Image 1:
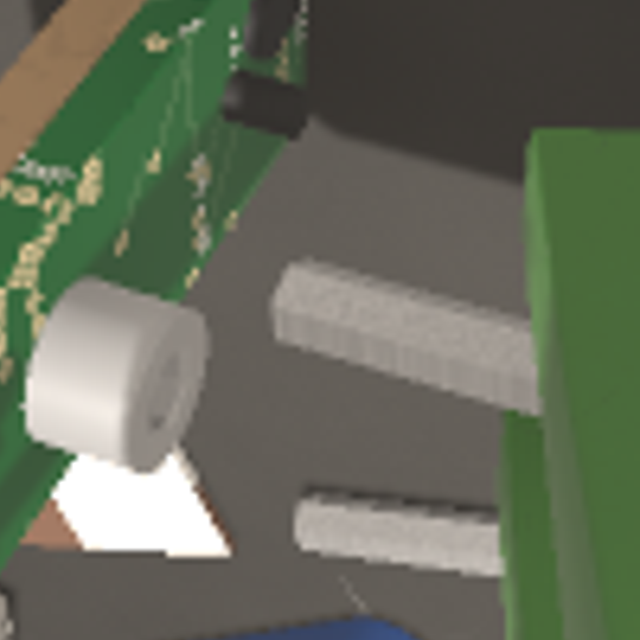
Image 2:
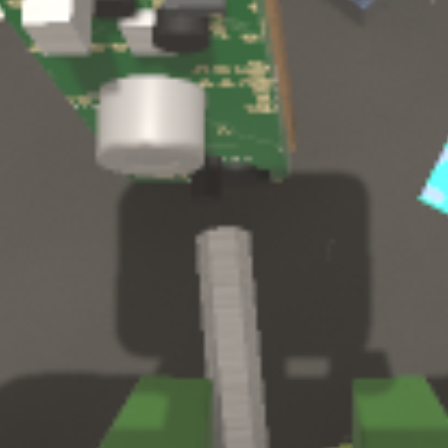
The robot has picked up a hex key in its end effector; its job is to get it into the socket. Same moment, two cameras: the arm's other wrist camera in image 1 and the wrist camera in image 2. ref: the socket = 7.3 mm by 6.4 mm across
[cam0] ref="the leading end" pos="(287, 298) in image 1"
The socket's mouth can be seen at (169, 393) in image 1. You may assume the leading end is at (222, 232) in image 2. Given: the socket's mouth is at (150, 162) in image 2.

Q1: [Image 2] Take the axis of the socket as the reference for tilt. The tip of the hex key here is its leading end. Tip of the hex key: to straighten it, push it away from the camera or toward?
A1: Toward

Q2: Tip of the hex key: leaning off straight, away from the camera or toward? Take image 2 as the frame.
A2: Away
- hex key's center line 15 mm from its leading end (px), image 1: (461, 347)
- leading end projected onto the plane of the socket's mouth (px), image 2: (223, 172)
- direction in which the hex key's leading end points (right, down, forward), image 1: [-0.90, -0.24, 0.36]
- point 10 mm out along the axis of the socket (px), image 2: (147, 238)

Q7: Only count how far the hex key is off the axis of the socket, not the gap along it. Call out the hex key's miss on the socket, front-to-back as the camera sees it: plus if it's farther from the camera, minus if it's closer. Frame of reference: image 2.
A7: +4.4 mm

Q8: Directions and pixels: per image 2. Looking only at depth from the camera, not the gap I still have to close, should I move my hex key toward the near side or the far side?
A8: Toward the near side.
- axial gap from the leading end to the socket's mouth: 8.1 mm
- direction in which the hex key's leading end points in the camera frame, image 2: [-0.09, -0.95, 0.31]
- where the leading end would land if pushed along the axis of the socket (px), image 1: (195, 269)
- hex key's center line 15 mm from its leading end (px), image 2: (231, 344)
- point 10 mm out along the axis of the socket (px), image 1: (282, 430)

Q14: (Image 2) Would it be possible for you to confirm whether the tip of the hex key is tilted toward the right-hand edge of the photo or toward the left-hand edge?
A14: It is tilted toward the left-hand edge.

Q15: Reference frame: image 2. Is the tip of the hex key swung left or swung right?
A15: It's swung left.
